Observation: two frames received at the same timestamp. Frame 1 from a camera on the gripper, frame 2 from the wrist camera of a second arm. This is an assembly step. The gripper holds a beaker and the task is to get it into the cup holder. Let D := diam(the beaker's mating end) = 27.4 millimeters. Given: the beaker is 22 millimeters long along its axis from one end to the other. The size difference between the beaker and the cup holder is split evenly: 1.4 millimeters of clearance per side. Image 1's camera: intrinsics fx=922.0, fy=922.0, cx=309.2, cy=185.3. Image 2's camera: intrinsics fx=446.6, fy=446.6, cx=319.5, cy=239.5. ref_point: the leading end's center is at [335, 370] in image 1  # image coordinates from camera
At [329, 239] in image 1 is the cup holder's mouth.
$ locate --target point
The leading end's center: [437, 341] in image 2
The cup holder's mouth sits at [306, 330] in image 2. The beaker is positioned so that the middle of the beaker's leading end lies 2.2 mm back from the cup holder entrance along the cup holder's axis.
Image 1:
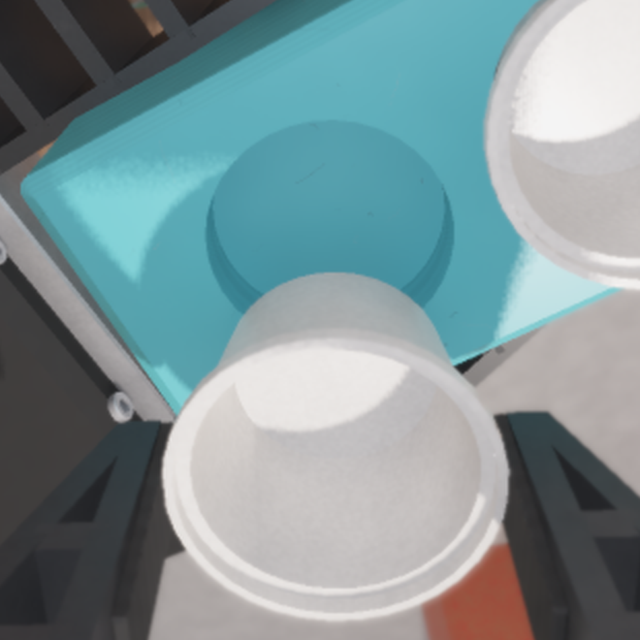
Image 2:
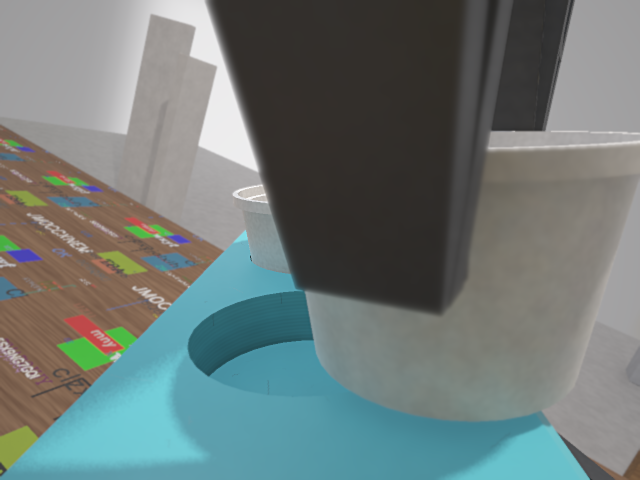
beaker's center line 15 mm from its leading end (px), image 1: [335, 444]
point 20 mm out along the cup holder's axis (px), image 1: [332, 321]
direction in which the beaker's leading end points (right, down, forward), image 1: [0.03, -0.36, 0.93]
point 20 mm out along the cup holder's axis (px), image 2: [302, 177]
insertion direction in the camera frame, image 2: [0.02, 0.97, 0.24]
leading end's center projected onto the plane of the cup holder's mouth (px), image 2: [436, 359]
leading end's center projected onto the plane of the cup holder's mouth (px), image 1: [335, 360]
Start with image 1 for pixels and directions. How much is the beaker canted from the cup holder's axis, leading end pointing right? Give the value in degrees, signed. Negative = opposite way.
1.3
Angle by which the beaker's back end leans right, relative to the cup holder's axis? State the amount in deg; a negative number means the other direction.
-1.3
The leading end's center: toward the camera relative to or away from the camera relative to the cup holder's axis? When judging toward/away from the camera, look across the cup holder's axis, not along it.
away
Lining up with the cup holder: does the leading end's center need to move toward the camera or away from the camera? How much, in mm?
17.1 mm toward
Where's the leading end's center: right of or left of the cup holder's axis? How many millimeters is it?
0.1 mm right
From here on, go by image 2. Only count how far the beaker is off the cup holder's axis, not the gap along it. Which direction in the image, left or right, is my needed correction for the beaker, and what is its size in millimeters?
Left, 15.8 mm
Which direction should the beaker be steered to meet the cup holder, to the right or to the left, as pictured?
It should be steered to the left.
